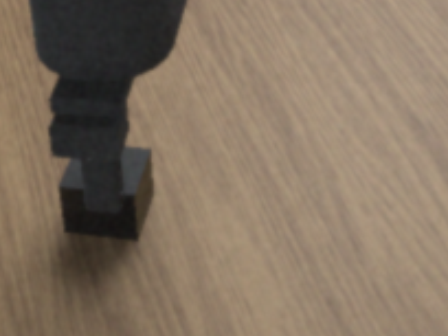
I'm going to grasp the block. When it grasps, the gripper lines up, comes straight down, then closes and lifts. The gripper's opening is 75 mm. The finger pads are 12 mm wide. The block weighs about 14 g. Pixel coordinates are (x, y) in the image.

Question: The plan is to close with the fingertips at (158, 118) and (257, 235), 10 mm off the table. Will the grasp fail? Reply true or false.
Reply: true
